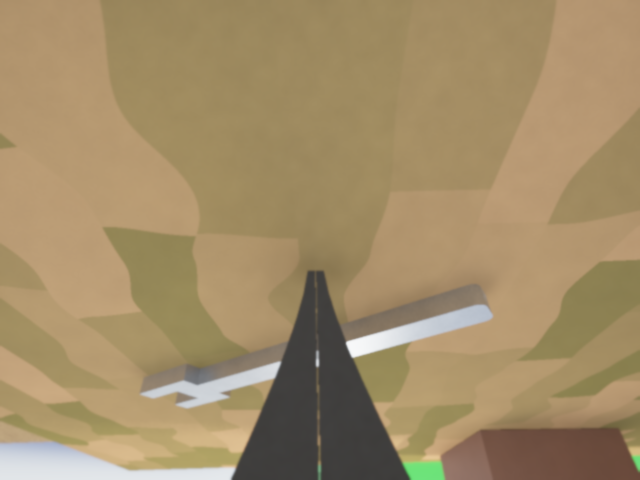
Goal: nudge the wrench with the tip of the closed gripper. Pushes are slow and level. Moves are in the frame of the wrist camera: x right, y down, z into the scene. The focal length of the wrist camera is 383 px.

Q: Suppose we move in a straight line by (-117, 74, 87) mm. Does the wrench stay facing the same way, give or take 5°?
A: Yes
